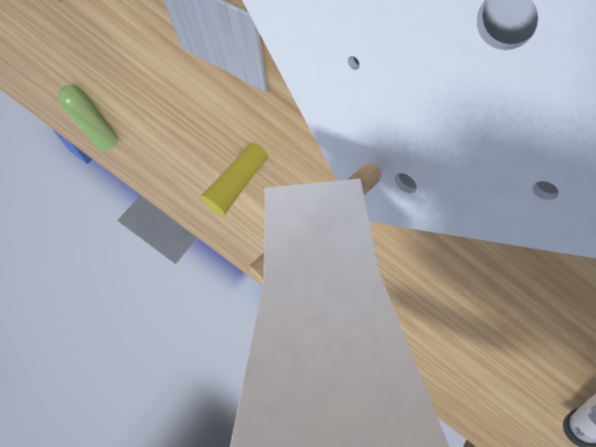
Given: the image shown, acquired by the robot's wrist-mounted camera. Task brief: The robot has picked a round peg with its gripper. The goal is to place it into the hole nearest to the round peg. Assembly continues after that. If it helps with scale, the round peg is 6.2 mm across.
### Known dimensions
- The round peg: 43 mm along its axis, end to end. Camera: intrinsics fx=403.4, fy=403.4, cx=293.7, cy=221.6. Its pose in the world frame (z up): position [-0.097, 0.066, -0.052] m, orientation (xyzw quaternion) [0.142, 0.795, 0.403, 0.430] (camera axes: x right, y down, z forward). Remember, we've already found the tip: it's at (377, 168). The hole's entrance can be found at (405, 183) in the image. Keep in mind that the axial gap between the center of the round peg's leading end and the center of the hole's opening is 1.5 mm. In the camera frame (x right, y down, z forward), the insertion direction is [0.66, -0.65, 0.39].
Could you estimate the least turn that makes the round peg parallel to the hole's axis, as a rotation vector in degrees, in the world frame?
[-1, -6, -1]
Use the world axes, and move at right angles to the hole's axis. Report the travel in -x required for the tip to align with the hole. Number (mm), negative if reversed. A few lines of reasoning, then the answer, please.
Move right ≈ 8.1 mm, along [-0.59, 0.80, 0.13]
Move away from the camera ≈ -1.2 mm, along [0.81, 0.58, 0.10]
x: 8.1 × -0.59 + -1.2 × 0.81 = -5.8 mm
Final answer: 5.8
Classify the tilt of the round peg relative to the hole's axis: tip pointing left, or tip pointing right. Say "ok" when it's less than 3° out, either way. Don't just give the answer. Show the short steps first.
Tip at (377, 168)
30 mm back along its center line: (296, 240)
If it were straight, that would be at (303, 243)
The difference has a component of 8.2 px left
At about 4.17 px/mm, that's 8.2 / 4.17 = 2.0 mm
Its rear end leans asin(2.0 / 30) = 4° that way, so its tip points right
Final answer: Right
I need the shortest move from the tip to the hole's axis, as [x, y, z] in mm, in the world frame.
[-5.8, 5.7, 1.0]
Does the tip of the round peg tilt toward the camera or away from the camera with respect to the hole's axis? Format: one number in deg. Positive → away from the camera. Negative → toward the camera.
-4
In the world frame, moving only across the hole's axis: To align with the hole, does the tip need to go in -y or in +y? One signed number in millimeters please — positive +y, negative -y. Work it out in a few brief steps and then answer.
Move right ≈ 8.1 mm, along [-0.59, 0.80, 0.13]
Move away from the camera ≈ -1.2 mm, along [0.81, 0.58, 0.10]
y: 8.1 × 0.8 + -1.2 × 0.58 = 5.8 mm
Final answer: 5.8
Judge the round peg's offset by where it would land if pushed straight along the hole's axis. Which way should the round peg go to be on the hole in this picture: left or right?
right
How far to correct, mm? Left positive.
-8.1 mm
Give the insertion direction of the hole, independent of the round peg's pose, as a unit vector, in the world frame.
[0.00, 0.17, -0.99]
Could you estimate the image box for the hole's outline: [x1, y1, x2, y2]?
[394, 173, 416, 193]
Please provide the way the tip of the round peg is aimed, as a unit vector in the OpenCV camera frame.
[0.72, -0.63, 0.31]
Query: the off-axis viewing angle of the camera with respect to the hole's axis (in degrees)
53
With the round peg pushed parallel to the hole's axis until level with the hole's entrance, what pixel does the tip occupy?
(380, 164)
